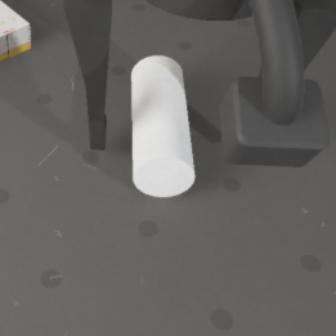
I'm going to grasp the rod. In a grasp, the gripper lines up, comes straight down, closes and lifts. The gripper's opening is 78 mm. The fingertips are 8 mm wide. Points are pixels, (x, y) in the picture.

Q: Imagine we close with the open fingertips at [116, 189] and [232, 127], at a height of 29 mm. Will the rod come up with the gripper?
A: No
